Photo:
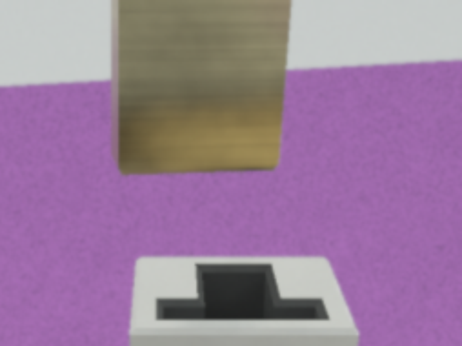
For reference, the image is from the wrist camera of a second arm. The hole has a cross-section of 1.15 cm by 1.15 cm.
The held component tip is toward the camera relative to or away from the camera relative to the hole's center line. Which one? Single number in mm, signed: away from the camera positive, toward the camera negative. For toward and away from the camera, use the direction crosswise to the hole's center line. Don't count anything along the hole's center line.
-0.3

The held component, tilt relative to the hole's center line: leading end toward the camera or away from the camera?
Away

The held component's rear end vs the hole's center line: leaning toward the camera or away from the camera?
Toward

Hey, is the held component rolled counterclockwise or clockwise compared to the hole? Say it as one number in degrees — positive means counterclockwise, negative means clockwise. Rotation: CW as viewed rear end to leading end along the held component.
11

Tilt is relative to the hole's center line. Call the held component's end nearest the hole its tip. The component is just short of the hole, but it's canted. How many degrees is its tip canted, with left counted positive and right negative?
+2°

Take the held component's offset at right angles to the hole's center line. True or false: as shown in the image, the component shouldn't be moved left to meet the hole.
True

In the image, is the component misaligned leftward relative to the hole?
Yes

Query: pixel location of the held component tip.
[183, 151]

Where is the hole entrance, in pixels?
[237, 289]

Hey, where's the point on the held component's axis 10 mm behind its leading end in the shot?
[187, 3]

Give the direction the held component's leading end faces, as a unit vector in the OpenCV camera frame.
[-0.02, 0.86, 0.51]

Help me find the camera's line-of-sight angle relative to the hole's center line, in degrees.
70°

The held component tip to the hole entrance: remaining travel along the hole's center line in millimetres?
10.6 mm

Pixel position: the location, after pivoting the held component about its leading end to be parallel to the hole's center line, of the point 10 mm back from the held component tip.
[184, 3]

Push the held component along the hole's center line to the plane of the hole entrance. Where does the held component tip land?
[182, 290]
